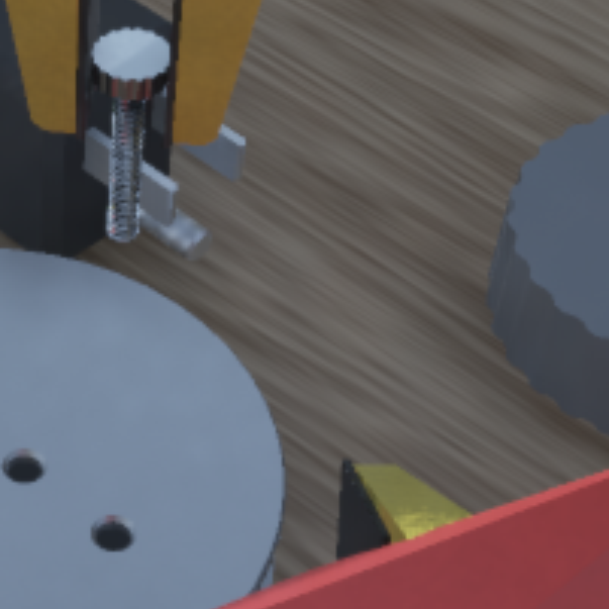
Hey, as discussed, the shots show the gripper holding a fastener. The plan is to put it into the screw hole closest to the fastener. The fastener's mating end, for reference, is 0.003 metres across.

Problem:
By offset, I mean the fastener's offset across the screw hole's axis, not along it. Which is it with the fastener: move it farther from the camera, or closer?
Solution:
Move it closer to the camera, 3.0 mm.
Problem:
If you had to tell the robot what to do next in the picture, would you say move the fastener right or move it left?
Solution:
I'd say move it right.
